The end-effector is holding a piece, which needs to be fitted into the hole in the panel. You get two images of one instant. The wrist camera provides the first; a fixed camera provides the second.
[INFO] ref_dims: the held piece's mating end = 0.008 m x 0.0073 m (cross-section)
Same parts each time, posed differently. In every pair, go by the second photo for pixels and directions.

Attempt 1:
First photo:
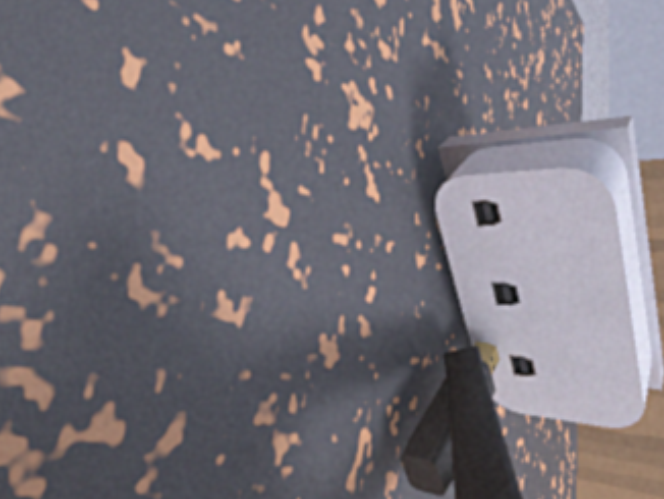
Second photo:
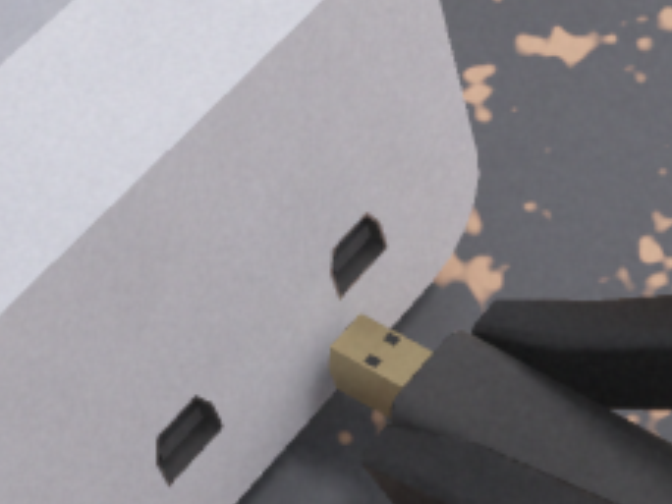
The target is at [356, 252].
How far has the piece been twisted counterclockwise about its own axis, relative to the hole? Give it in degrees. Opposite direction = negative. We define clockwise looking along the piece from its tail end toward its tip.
+1
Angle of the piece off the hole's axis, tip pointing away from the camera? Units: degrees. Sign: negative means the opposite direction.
-1
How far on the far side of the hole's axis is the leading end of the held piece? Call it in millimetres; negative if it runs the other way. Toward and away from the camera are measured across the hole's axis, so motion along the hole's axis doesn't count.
+7
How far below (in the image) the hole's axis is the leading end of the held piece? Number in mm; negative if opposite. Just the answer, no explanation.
+10
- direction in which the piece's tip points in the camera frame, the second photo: [-0.86, -0.42, 0.30]

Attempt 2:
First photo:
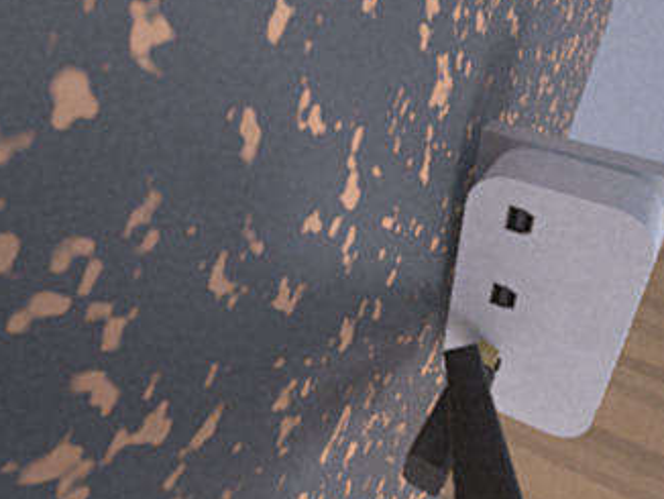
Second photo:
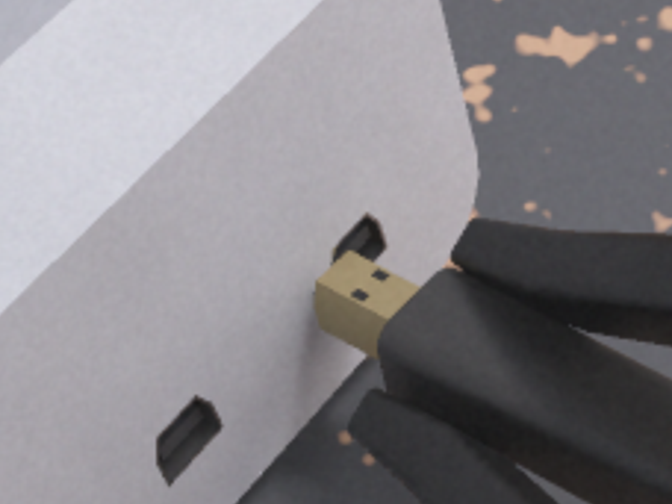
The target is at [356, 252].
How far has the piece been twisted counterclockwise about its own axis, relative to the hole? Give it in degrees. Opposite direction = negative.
-5
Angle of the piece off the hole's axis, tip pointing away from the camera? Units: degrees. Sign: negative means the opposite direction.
0
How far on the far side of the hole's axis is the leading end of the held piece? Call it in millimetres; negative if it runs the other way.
-1
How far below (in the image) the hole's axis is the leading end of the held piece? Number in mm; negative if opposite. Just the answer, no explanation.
+4
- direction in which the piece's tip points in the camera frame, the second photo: [-0.86, -0.41, 0.32]

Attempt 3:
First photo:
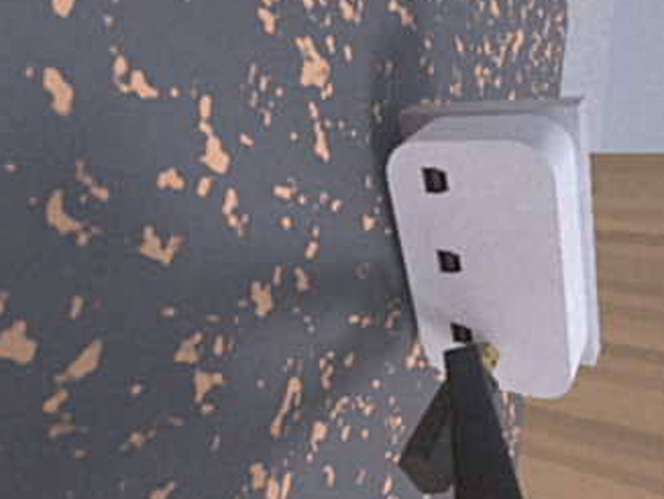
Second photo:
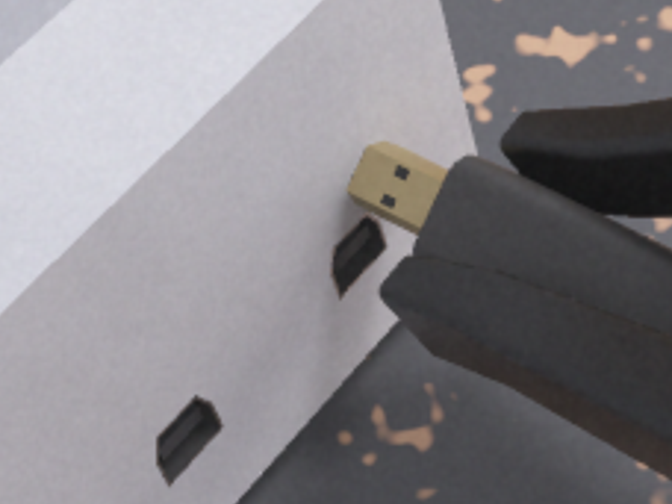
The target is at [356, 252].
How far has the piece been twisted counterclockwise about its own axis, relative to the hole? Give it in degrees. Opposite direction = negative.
+33
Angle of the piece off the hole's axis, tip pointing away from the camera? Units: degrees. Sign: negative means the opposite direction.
0
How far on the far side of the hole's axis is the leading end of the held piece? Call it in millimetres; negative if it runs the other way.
-6
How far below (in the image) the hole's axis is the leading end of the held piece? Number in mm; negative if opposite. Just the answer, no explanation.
-9
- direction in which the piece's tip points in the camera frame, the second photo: [-0.86, -0.40, 0.31]

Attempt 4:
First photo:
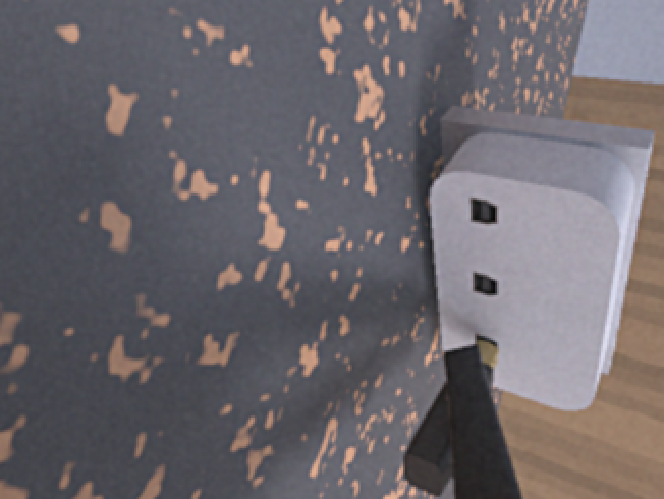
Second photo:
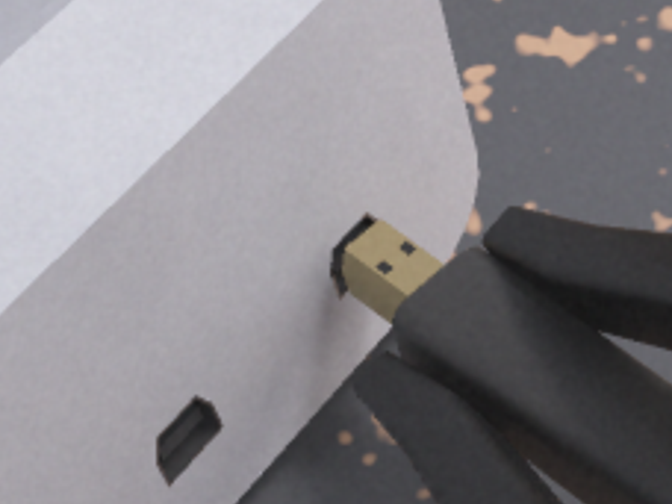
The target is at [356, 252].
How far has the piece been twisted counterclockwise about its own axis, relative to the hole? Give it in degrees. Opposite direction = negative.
0
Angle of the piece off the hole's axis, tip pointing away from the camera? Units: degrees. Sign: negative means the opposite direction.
+4
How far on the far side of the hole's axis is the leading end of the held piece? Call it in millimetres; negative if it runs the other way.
-1
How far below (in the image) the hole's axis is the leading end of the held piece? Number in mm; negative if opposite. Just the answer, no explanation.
-1
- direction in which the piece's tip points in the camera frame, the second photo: [-0.77, -0.50, 0.38]
